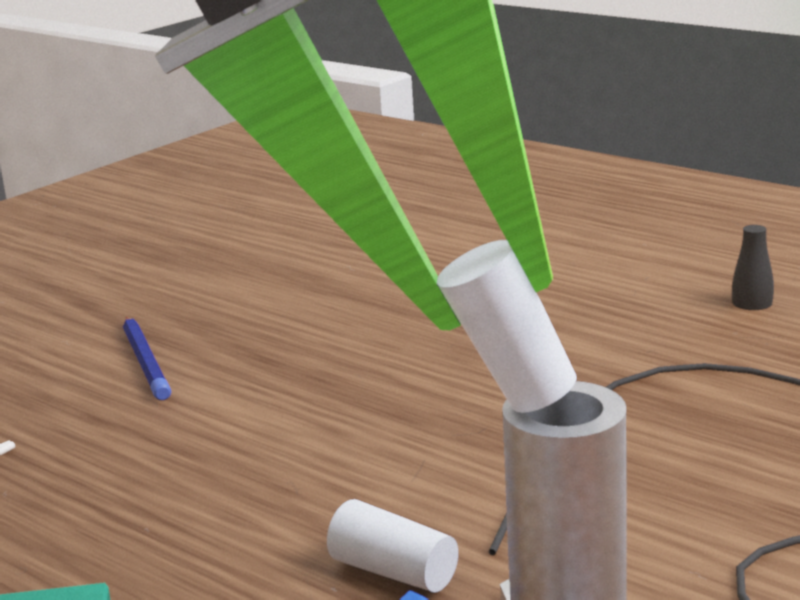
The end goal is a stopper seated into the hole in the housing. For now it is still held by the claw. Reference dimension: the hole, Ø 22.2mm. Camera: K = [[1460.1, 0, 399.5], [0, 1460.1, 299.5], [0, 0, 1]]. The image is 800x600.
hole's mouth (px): (564, 408)
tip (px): (543, 390)
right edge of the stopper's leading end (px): (575, 377)
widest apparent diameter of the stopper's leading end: 71 px
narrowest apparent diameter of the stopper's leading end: 29 px
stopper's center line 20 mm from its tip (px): (512, 332)
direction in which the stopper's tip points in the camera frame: [0.47, 0.83, 0.31]
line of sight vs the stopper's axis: 66°
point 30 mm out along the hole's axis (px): (561, 310)
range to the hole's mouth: 41.7 cm
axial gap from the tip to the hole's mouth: 5.3 mm
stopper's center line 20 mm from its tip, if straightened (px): (541, 326)

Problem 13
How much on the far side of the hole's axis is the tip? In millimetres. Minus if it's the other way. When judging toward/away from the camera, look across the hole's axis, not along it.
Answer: +0.5

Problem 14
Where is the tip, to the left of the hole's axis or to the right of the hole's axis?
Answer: left

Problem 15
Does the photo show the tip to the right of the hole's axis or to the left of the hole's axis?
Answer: left

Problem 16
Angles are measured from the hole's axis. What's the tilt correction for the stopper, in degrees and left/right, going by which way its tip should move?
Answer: 24° left

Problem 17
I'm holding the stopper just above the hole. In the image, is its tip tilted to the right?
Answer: Yes
